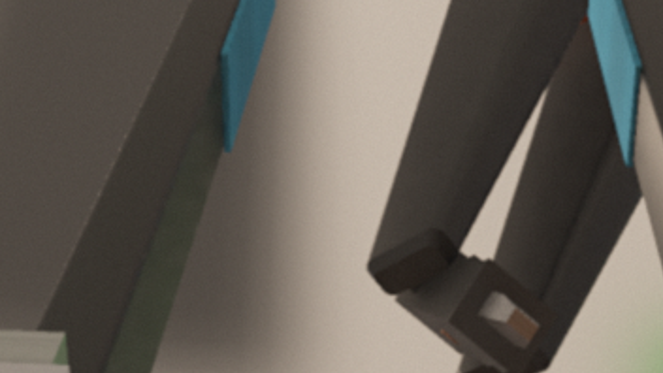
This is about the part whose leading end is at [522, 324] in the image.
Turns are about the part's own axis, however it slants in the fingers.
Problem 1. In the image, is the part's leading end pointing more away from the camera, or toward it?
toward
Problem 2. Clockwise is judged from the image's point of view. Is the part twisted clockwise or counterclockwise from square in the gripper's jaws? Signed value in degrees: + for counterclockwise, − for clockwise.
10
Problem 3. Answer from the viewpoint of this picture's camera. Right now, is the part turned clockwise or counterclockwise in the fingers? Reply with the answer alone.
counterclockwise
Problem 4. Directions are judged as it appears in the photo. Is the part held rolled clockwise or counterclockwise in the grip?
counterclockwise
